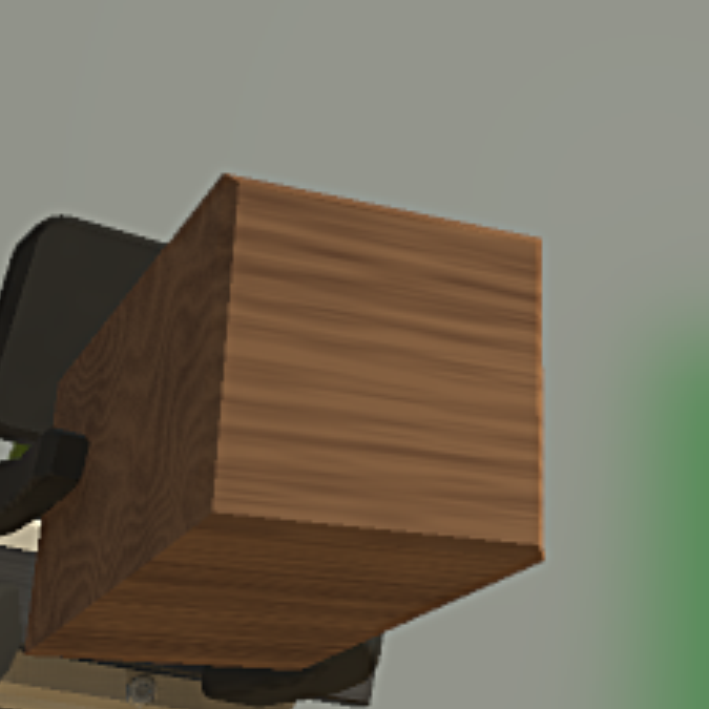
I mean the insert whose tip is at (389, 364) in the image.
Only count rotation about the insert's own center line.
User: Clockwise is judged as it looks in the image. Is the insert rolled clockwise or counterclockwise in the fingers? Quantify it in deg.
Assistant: 7° counterclockwise

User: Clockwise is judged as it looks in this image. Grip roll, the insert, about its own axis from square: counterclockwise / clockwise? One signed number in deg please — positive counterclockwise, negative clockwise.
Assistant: 7
